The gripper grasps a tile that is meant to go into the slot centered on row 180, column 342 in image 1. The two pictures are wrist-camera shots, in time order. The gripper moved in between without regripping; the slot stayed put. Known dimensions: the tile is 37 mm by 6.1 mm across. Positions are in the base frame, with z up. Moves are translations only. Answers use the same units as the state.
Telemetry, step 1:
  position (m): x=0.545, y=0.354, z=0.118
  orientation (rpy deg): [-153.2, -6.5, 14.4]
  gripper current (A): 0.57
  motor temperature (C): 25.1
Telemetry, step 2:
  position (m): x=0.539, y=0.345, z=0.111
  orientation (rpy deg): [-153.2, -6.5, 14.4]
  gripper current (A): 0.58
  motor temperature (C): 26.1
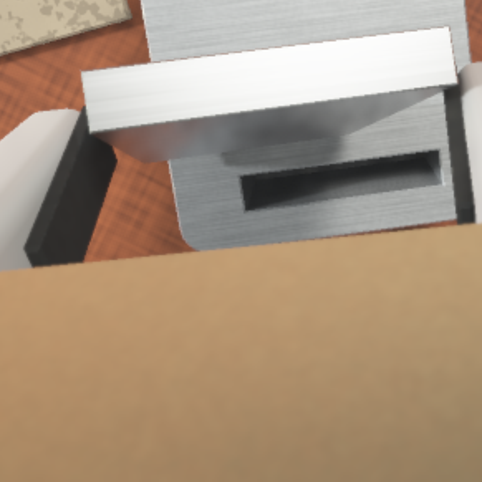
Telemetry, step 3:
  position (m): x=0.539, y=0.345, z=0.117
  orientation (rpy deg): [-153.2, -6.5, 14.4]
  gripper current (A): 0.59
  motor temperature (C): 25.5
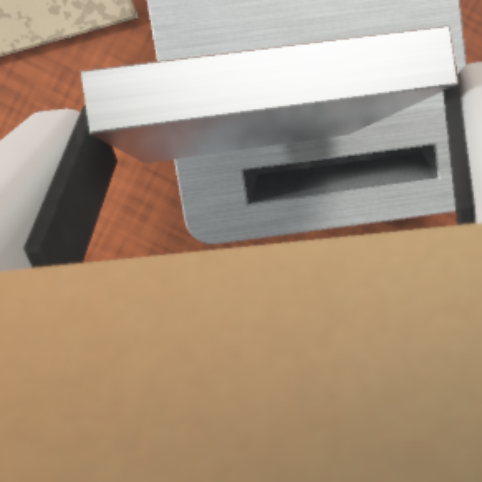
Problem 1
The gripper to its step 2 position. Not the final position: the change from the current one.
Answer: x=0.000, y=0.000, z=-0.006
